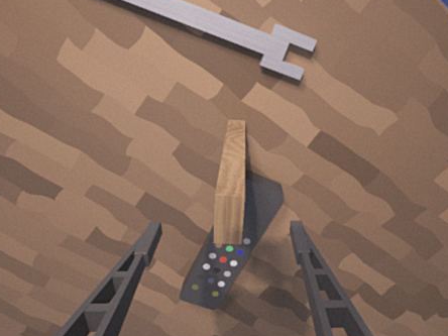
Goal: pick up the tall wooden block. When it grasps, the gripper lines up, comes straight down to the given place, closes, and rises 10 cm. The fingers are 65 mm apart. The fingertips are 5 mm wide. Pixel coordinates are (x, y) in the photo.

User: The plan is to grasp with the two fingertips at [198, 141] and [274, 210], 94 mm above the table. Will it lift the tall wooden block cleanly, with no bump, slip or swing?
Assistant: No.
